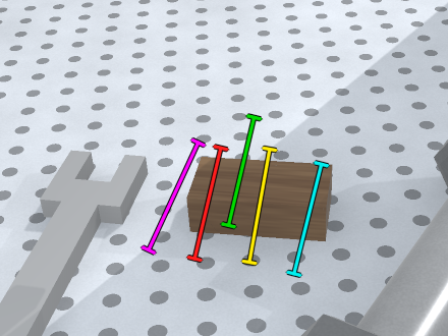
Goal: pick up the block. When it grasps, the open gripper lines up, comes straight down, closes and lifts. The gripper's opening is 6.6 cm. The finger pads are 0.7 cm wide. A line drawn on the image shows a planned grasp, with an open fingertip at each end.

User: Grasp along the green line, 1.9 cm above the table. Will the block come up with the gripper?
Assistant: No
